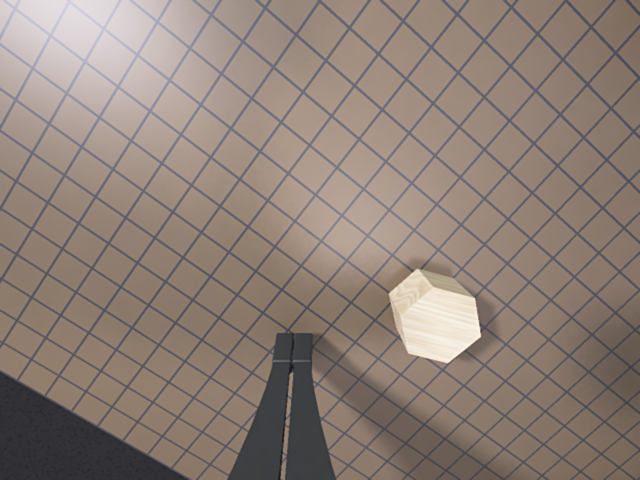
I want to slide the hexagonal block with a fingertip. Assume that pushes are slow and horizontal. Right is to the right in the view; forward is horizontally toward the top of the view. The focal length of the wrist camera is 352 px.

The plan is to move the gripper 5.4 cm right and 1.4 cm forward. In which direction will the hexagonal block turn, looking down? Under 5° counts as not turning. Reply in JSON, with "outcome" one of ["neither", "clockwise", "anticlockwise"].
{"outcome": "neither"}
